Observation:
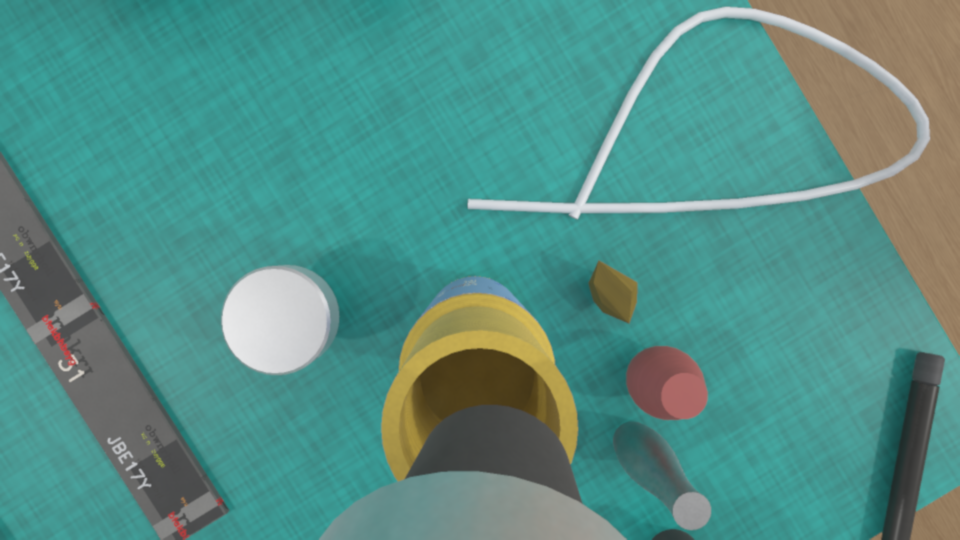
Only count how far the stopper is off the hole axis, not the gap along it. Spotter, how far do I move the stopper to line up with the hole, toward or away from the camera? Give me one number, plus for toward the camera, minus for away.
+3.1 mm
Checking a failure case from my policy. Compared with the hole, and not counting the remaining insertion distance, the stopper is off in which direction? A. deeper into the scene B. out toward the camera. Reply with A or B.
A
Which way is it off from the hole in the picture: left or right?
Right
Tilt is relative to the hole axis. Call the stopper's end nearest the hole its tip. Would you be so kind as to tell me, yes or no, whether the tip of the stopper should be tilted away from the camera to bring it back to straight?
Yes
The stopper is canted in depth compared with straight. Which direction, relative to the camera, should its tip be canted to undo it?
Away from the camera
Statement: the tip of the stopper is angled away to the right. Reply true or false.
true
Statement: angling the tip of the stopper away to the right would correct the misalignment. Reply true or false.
false
